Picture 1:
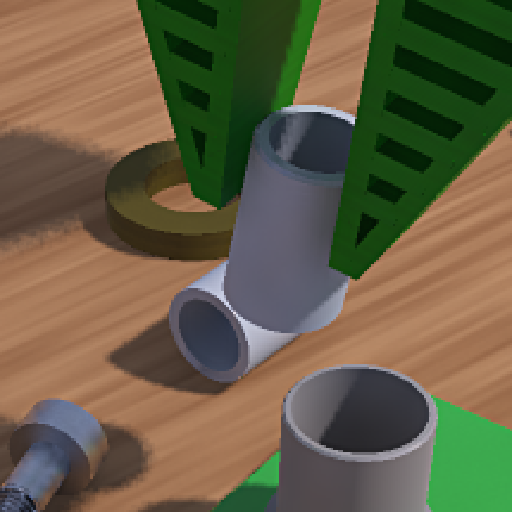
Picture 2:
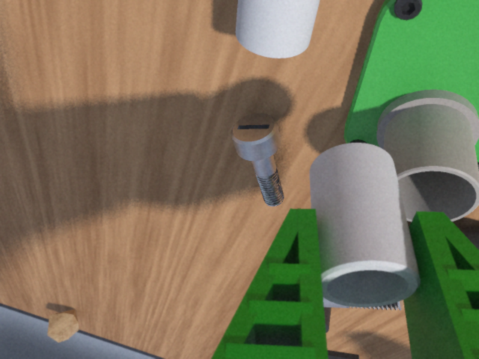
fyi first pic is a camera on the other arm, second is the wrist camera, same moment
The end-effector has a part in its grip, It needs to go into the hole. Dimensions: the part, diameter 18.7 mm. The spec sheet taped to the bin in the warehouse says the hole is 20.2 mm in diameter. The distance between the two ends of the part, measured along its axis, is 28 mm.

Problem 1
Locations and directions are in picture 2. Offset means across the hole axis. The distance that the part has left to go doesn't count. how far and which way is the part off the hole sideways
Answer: 17.7 mm left
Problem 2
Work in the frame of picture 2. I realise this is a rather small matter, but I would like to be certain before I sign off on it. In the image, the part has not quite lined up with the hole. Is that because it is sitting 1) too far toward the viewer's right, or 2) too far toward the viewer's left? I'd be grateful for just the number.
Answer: 2
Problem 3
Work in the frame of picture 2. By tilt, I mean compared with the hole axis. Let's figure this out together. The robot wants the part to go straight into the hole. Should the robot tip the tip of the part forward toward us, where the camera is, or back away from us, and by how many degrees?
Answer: Back away from us, 3 degrees.
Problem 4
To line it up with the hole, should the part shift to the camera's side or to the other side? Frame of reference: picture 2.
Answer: the other side
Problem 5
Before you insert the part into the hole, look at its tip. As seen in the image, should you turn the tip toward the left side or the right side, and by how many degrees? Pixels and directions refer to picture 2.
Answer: The right side, 10 degrees
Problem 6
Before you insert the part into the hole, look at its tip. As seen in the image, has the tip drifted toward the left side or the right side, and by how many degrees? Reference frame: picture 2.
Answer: The left side, 10 degrees
